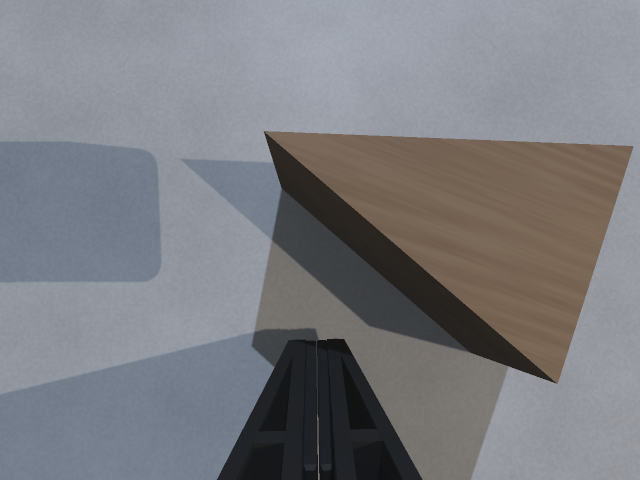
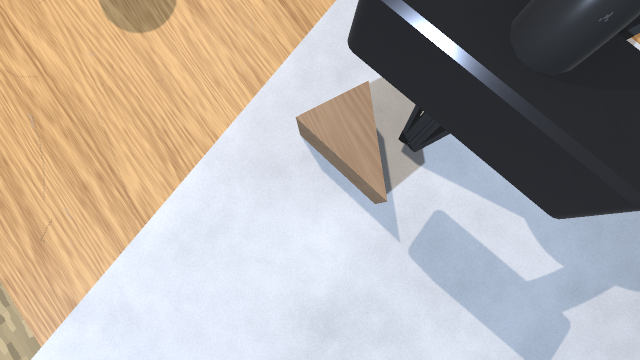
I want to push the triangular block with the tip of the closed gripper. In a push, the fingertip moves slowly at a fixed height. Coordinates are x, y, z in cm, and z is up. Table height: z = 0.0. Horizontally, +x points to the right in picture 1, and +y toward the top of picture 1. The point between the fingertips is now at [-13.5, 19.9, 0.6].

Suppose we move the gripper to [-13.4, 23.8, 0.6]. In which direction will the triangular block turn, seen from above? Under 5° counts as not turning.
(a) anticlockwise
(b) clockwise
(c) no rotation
b
